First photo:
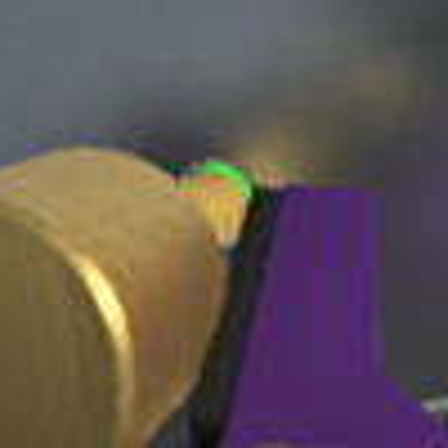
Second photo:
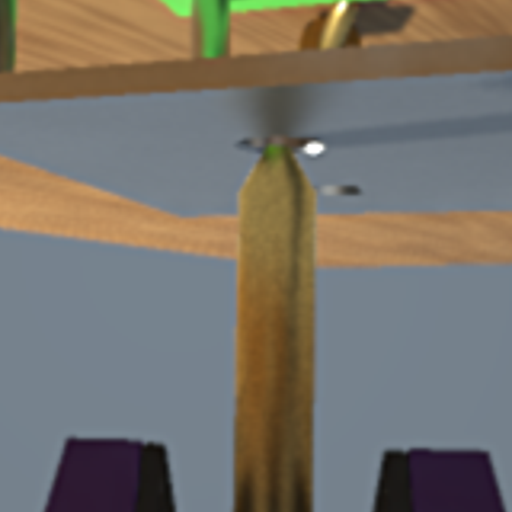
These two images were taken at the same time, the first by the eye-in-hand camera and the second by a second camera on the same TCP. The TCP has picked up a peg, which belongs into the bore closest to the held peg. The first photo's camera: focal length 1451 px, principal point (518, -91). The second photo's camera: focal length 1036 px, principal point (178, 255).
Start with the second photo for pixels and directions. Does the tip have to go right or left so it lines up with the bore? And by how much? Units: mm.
right, 0.2 mm
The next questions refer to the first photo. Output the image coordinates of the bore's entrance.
(213, 204)
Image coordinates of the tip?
(216, 205)
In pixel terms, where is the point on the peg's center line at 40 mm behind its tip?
(73, 300)
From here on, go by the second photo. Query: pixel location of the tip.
(278, 147)
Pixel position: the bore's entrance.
(280, 145)
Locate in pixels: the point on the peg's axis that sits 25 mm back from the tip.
(273, 460)
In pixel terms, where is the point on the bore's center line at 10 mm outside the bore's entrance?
(278, 269)
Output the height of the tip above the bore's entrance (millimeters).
0.2 mm
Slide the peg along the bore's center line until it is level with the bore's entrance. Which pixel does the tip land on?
(278, 145)
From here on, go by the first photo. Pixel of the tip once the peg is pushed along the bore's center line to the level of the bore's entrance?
(216, 205)
